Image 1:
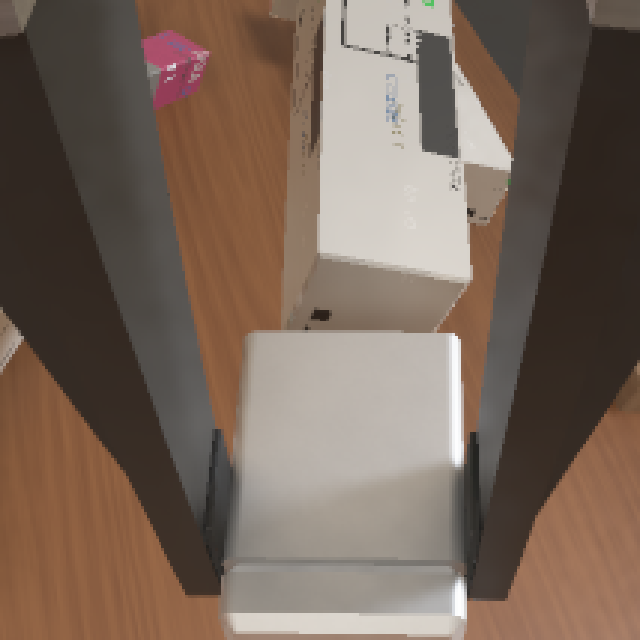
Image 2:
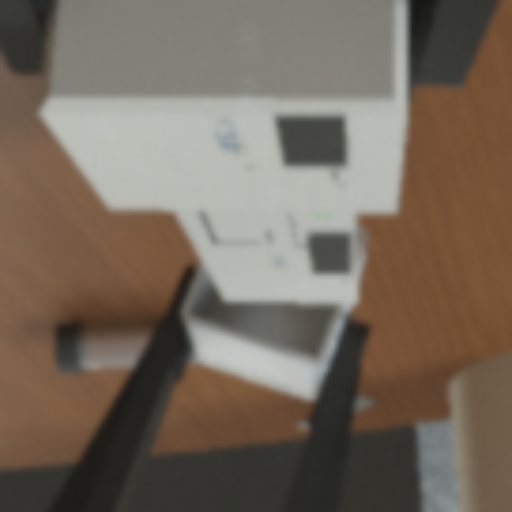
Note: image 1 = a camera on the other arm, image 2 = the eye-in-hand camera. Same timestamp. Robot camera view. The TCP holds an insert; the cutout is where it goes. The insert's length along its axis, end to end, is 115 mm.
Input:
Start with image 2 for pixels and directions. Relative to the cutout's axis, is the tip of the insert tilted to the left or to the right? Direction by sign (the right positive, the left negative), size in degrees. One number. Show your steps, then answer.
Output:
Tip at (292, 238)
50 mm back along its center line: (273, 154)
If it were straight, that would be at (293, 133)
The difference has a component of 19.5 px to the left
At about 7.52 px/mm, that's 19.5 / 7.52 = 2.6 mm
Its rear end leans asin(2.6 / 50) = 3° that way, so its tip points to the right
Answer: 3
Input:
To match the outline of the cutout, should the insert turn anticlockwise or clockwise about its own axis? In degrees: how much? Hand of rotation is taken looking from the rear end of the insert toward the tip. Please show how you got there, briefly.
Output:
Across its tip, its midline runs from (231, 237) to (354, 239)
Matched to the cutout, that would run from (234, 219) to (351, 257)
So it's rolled about 18° anticlockwise
Answer: clockwise, 18°
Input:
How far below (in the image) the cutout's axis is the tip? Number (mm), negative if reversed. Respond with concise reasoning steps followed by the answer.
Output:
Tip at (292, 238), cutout at (275, 274)
Gap along the axis ≈ 16.5 mm
Pushed straight in, it lands at (292, 263)
Its miss has a component of 10.7 px toward the top of the picture
Scale that way ≈ 5.33 px/mm
Offset = 10.7 / 5.33 = 2.0 mm
Answer: -2.0
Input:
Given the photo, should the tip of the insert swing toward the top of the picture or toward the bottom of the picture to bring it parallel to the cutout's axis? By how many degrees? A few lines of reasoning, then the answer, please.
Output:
Tip at (292, 238)
50 mm back along its center line: (273, 154)
If it were straight, that would be at (293, 133)
The difference has a component of 21.0 px toward the bottom of the picture
At about 7.05 px/mm, that's 21.0 / 7.05 = 3.0 mm
Its rear end leans asin(3.0 / 50) = 3° that way, so its tip points toward the top of the picture
Answer: down, 3°
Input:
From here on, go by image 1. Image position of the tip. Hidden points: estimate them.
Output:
(372, 310)
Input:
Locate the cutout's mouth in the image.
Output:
(353, 392)
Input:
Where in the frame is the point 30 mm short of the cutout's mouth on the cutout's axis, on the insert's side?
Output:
(359, 230)
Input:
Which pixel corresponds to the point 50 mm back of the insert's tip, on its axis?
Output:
(369, 78)
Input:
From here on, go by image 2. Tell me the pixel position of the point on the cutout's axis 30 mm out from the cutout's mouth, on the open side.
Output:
(273, 226)
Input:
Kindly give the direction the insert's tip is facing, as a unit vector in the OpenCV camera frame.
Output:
[0.02, 0.28, 0.96]
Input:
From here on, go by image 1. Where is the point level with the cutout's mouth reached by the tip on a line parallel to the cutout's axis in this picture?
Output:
(369, 403)
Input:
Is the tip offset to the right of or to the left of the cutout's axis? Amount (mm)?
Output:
right, 2.3 mm
